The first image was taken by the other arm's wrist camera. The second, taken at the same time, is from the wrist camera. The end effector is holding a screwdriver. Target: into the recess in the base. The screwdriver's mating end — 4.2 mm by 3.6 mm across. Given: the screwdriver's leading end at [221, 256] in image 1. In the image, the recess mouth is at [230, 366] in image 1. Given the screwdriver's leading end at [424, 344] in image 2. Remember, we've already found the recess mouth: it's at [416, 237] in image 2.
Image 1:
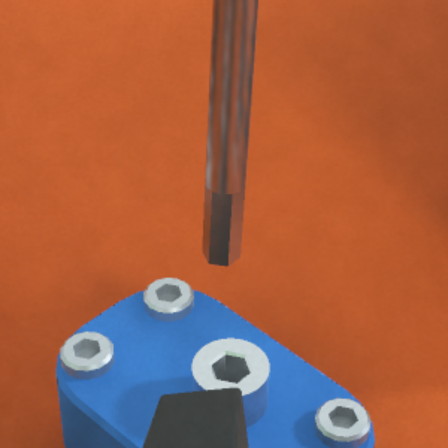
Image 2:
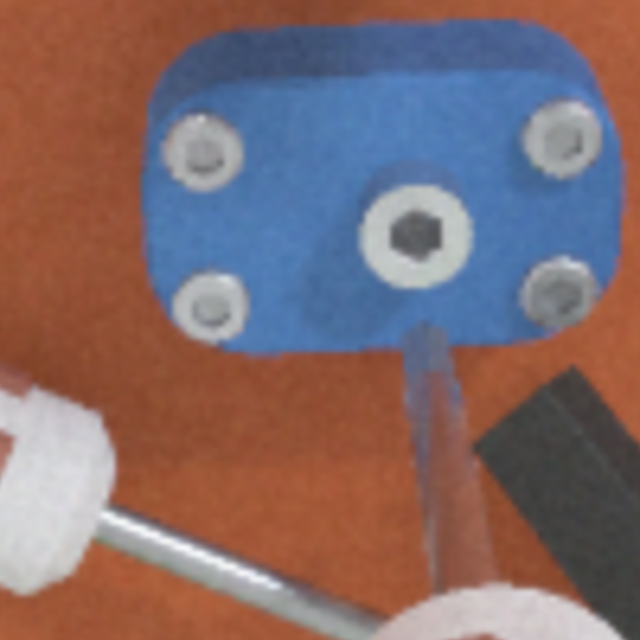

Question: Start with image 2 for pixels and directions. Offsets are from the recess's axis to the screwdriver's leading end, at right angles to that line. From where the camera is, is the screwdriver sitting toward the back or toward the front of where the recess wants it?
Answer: back
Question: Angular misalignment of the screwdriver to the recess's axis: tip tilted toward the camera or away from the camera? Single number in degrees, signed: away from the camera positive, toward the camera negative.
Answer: +2
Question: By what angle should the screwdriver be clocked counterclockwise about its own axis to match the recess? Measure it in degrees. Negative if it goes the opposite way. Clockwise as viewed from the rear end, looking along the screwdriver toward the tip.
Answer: -4
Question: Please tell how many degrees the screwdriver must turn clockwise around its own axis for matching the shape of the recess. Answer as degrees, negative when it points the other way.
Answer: +4
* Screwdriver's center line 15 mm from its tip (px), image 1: [227, 141]
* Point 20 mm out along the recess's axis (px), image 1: [234, 240]
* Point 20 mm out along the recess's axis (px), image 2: [433, 337]
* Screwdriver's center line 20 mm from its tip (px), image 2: [442, 453]
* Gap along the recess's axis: 1.8 cm
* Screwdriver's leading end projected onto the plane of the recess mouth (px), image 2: [409, 253]
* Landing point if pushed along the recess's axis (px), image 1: [219, 370]
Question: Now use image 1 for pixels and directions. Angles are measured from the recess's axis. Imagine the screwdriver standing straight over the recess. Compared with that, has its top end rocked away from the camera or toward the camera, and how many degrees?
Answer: Away from the camera, 2 degrees.
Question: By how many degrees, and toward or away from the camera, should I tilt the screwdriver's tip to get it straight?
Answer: 2 degrees, away from the camera.
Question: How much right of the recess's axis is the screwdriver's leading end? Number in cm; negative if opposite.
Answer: -0.1
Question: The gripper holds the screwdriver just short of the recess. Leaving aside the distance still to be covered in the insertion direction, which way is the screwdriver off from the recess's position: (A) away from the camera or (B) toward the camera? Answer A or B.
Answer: B
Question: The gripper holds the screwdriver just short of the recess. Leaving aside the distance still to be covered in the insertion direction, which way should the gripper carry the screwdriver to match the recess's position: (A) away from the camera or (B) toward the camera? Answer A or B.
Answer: A
